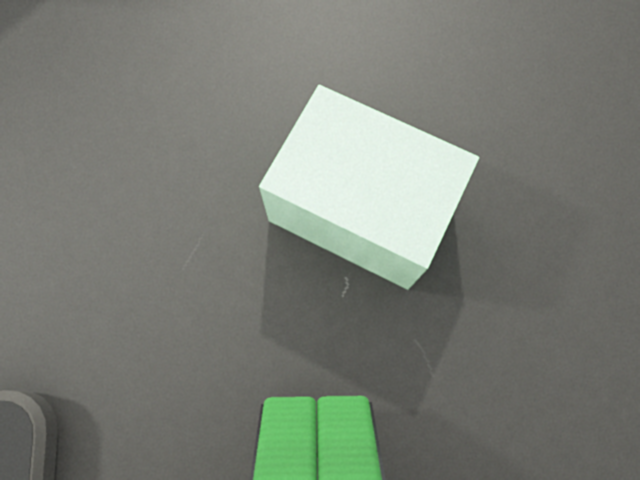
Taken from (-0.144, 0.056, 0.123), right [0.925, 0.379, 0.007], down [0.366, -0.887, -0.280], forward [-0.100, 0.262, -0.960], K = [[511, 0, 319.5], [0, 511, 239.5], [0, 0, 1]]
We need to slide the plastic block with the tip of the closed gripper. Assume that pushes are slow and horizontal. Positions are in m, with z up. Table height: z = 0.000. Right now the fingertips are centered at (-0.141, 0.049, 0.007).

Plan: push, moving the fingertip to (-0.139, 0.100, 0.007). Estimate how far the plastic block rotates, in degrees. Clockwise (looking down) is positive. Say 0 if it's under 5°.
-38
